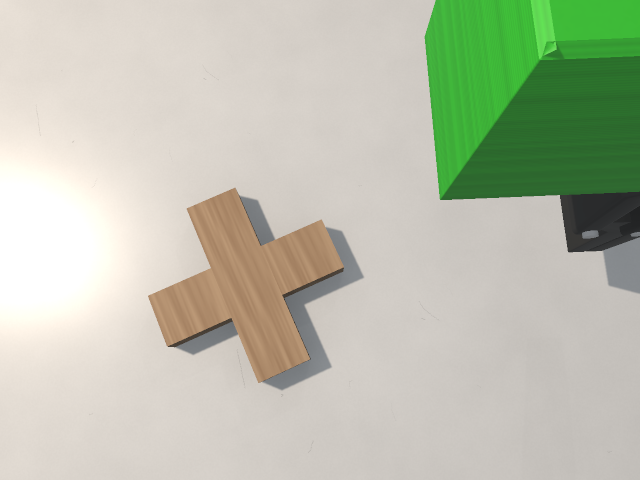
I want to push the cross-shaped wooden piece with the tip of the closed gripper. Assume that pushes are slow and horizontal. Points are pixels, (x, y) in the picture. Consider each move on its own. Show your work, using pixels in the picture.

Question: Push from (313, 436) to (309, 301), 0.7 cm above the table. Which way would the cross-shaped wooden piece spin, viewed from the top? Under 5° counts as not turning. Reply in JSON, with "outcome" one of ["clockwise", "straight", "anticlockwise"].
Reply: Center of mass: (248, 283)
Looking along the push, its line passes 2.7 cm right of the center of mass.
Pushing on the right turns it counterclockwise.
Answer: {"outcome": "anticlockwise"}

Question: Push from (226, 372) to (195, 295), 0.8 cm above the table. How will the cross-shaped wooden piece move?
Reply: Center of mass: (248, 283)
Looking along the push, its line passes 2.3 cm left of the center of mass.
Pushing on the left turns it clockwise.
Answer: It slides, and turns clockwise by about 30° (seen from above).
